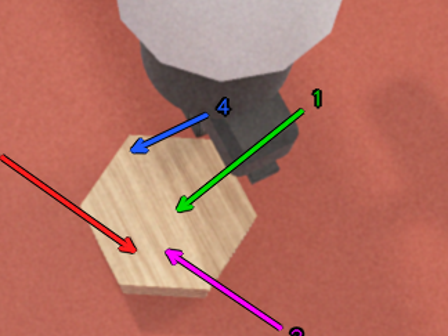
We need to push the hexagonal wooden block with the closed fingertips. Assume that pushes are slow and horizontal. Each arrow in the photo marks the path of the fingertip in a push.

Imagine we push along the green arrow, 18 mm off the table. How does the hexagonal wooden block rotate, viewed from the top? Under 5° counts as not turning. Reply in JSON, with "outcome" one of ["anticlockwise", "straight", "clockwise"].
{"outcome": "straight"}

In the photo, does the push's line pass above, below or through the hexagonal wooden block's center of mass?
Through it

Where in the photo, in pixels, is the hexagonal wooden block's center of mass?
[168, 219]

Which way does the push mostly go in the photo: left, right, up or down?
left

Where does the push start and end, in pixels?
From [301, 111] to [179, 209]
